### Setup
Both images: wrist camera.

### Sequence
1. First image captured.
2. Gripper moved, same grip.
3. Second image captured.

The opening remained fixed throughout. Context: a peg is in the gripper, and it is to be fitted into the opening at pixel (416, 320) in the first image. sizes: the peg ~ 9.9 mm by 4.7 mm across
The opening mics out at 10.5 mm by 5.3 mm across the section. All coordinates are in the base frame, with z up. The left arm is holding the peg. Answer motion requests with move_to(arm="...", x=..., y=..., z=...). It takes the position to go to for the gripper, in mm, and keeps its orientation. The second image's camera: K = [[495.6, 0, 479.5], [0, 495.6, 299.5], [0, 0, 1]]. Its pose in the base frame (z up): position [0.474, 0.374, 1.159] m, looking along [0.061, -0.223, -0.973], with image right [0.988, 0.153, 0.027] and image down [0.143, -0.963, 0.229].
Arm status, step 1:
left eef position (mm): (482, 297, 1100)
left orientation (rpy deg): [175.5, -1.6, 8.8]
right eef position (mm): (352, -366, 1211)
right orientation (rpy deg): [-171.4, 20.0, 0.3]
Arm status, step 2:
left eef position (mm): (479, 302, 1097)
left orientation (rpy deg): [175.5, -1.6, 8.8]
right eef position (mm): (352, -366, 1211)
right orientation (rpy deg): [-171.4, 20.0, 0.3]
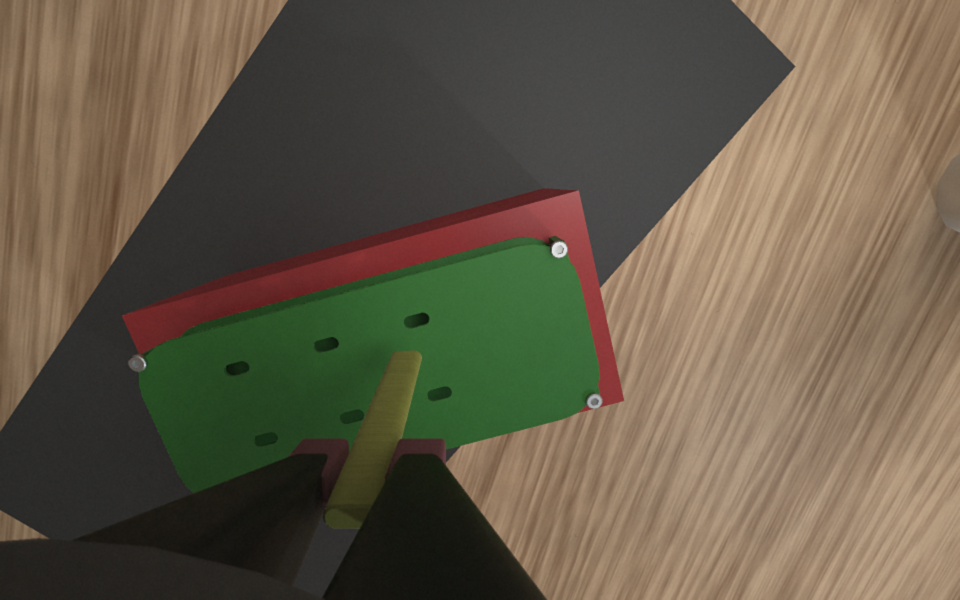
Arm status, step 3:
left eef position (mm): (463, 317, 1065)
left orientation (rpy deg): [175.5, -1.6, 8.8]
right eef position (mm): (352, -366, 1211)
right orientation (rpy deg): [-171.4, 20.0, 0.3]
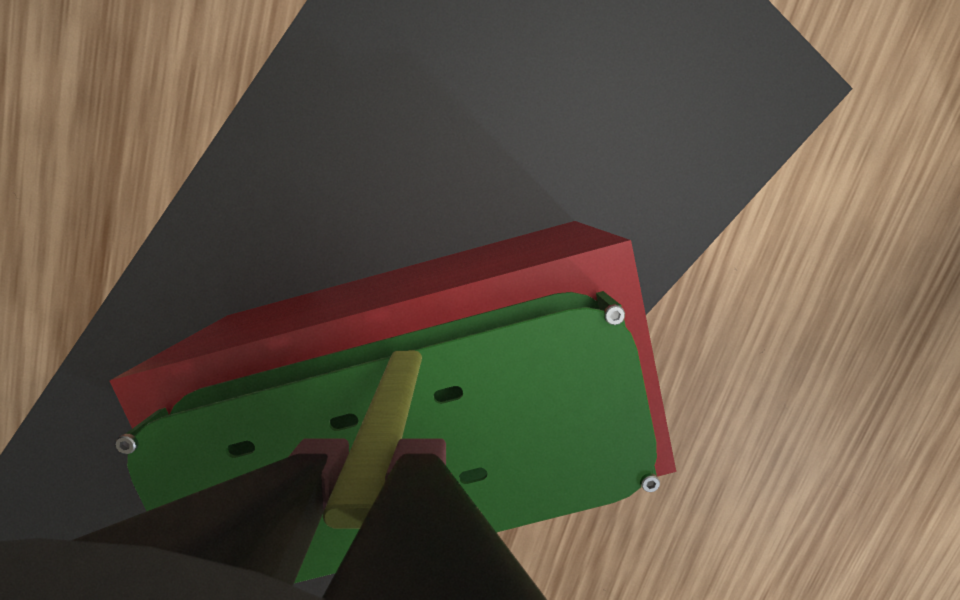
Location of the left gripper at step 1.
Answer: (482, 297, 1100)
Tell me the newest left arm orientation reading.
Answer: [175.5, -1.6, 8.8]
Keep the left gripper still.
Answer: move_to(arm="left", x=463, y=317, z=1065)
